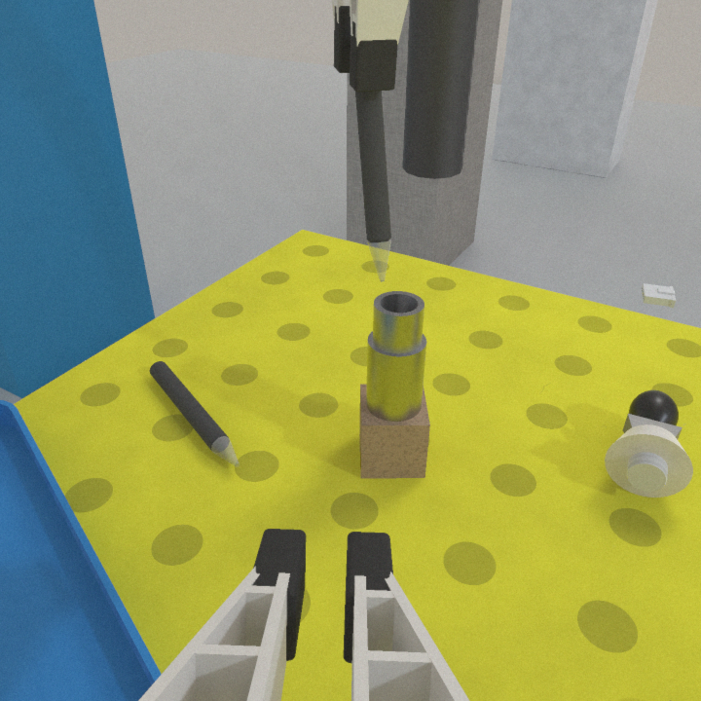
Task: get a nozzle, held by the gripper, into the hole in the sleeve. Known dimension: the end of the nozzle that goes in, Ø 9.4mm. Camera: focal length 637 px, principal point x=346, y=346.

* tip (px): x=382, y=281
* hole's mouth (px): x=399, y=303
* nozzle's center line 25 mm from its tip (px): x=377, y=217
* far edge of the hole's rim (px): x=399, y=294
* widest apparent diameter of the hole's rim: 38 px
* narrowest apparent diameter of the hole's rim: 19 px
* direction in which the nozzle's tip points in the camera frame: [0.09, 0.96, 0.28]
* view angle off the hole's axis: 61 degrees
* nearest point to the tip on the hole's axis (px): x=399, y=295
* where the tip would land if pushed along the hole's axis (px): x=381, y=288
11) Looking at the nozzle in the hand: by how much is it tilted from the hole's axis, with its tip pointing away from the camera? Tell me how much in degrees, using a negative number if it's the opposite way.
-17
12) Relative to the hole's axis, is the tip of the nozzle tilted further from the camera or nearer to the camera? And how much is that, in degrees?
nearer, 17 degrees
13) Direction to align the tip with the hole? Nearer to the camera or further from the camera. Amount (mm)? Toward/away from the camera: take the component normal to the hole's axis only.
nearer, 11.2 mm
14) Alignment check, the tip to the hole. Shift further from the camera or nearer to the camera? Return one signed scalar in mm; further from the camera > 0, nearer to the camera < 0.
-11.2
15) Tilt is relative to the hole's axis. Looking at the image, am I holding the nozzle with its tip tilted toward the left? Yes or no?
No
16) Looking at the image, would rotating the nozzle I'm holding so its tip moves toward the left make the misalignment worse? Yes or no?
No
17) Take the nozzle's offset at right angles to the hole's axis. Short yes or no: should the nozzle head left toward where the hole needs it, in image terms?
No
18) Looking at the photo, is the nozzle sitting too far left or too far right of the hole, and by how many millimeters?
Too far left, 7.0 mm
